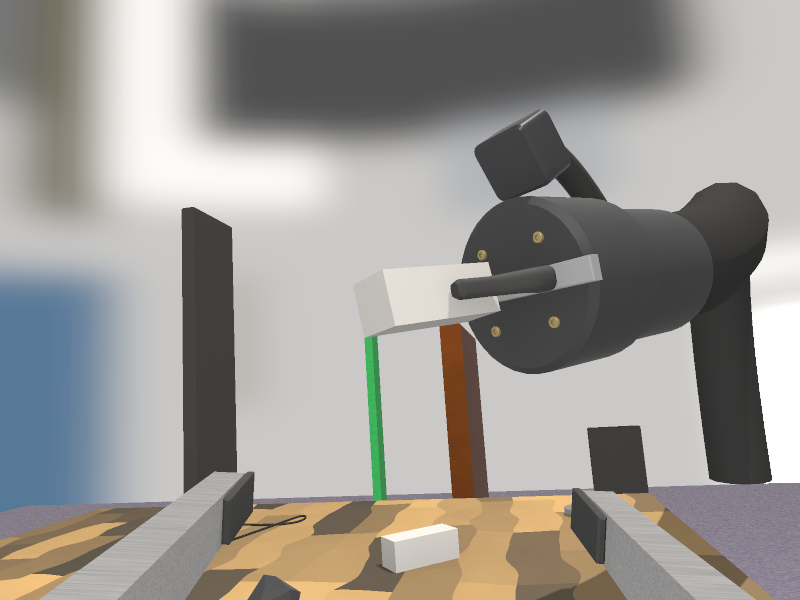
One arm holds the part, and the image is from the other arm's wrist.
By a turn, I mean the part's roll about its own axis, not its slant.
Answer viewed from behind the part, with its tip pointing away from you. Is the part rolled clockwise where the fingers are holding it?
Yes

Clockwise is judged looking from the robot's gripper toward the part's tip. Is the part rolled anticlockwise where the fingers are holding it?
No
